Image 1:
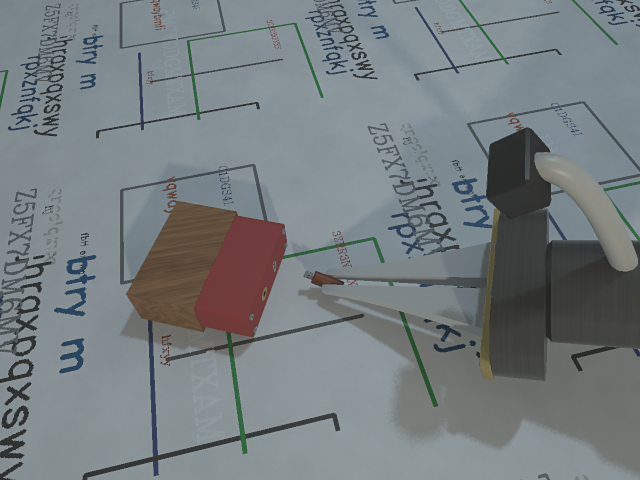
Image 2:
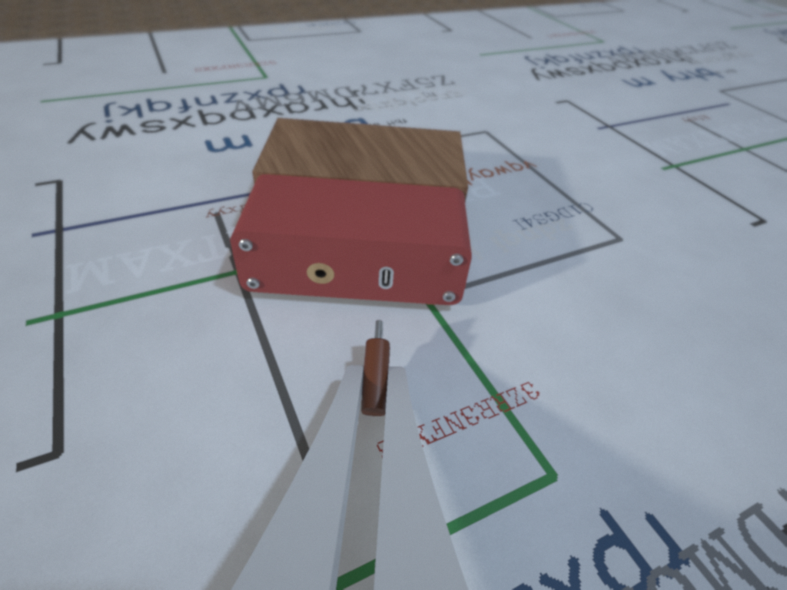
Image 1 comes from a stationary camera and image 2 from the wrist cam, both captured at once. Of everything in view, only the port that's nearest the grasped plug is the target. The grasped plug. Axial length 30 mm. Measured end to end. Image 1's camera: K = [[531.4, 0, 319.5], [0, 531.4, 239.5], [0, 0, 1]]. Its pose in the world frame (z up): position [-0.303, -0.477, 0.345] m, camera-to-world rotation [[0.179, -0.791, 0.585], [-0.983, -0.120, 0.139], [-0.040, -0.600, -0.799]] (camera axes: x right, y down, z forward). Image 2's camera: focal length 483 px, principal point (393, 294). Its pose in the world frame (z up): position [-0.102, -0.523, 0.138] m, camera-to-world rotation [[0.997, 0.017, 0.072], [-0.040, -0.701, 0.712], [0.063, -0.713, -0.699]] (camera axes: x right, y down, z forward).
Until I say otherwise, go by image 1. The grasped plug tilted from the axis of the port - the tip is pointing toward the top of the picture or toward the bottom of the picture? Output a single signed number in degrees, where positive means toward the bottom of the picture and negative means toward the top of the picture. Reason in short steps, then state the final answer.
Tip at (304, 273)
20 mm back along its center line: (329, 283)
If it were straight, that would be at (330, 278)
The difference has a component of 4.5 px toward the bottom of the picture
At about 1.36 px/mm, that's 4.5 / 1.36 = 3.3 mm
Its rear end leans asin(3.3 / 20) = 9° that way, so its tip points toward the top of the picture
So: -9

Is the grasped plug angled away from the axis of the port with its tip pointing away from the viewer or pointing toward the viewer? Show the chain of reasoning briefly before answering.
If it were straight, the grasped plug would be seen about 79° from end-on
It's seen about 94° from end-on
Its rear end leans 94 - 79 = 15° away from the viewer, so its tip points toward the viewer
So: toward

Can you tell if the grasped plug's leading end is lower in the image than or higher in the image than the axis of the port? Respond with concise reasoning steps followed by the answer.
Tip at (304, 273), port at (274, 266)
Gap along the axis ≈ 23.6 mm
Pushed straight in, it lands at (274, 267)
Its miss has a component of 1.3 px toward the bottom of the picture
Scale that way ≈ 1.34 px/mm
Offset = 1.3 / 1.34 = 1.0 mm
So: lower
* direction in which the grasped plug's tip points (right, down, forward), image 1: [-0.93, -0.36, -0.08]
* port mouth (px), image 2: (386, 278)
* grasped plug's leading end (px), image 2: (379, 324)
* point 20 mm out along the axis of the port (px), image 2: (383, 317)
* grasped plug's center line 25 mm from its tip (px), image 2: (374, 397)
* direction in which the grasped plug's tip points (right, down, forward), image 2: [0.05, -0.89, 0.46]
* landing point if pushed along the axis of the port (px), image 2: (382, 277)

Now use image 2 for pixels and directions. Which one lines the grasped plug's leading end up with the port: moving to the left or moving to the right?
right

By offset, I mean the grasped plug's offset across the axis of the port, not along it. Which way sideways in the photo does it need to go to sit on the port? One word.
right
